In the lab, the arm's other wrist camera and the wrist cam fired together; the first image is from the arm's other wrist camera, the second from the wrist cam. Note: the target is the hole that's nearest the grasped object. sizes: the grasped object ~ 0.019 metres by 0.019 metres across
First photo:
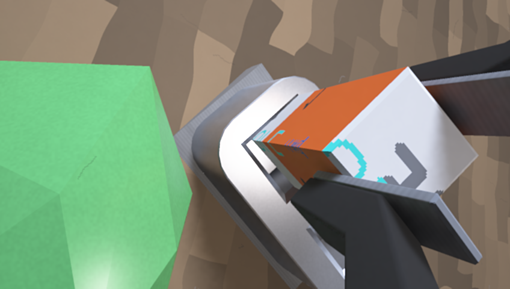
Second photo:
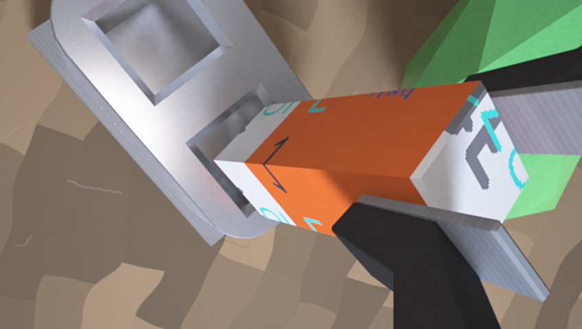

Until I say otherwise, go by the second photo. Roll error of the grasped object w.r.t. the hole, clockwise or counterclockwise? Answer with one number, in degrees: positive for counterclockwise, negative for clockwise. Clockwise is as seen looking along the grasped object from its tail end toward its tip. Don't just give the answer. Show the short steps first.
Across its tip, its midline runs from (239, 186) to (285, 136)
Matched to the hole, that would run from (238, 185) to (286, 138)
So it's rolled about 4° counterclockwise
Answer: 4
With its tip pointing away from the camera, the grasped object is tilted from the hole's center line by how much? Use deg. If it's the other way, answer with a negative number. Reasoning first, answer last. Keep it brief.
If it were straight, the grasped object would be seen about 19° from end-on
It's seen about 31° from end-on
Its tail end leans 31 - 19 = 12° away from the camera, so its tip points towards the camera
Answer: -12
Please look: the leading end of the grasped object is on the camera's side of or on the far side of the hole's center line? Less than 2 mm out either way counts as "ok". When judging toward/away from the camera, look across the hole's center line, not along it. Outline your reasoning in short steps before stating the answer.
The second photo: tip at (263, 161), hole at (253, 150)
The first photo: tip at (295, 141), hole at (292, 148)
Let g be the gap along the axis, d the offset away from the second photo's camera, and s the offset downward in the second photo
s ≈ 2.4 mm
In the second photo it looks 2.4 mm out along the axis: 0.31 g + 0.95 d - 0.03 s = 2.4
In the first photo it looks 0.8 mm out along the axis: 0.47 g - 0.88 d - 0.03 s = 0.8
Solving: g = 4.2 mm, d = 1.2 mm
Answer: ok
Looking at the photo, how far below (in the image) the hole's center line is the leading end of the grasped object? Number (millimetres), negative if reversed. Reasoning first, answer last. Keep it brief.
Tip at (263, 161), hole at (253, 150)
Gap along the axis ≈ 4.3 mm
Pushed straight in, it lands at (257, 160)
Its miss has a component of 9.8 px down in the image
Scale that way ≈ 4.01 px/mm
Offset = 9.8 / 4.01 = 2.4 mm
Answer: 2.4
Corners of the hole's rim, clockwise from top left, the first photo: (249, 144), (296, 102), (331, 152), (287, 195)
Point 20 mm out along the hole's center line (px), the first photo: (327, 153)
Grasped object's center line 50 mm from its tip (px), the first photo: (379, 150)
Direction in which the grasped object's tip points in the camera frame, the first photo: [-0.19, -0.04, 0.98]
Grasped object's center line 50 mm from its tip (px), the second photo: (430, 174)
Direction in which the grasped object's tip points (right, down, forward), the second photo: [-0.56, -0.05, 0.83]
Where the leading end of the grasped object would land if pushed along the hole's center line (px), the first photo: (289, 140)
